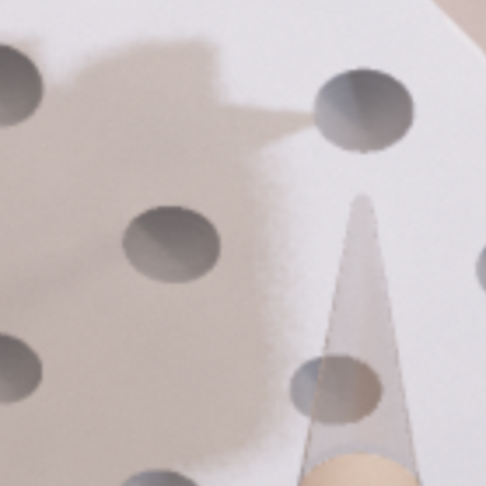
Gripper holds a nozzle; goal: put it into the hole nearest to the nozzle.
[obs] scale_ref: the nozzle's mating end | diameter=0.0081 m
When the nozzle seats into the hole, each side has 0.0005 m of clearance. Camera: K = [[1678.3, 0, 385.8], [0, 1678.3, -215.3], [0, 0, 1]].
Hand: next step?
It's lined up and straight, so push it straight in.
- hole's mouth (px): (363, 111)
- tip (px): (362, 201)
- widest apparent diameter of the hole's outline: 102 px
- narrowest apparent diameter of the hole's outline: 84 px
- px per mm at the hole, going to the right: 11.4
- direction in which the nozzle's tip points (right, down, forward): [-0.01, -0.42, 0.91]
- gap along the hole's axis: 12 mm
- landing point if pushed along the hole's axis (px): (363, 112)
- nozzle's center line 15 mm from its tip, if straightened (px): (361, 332)
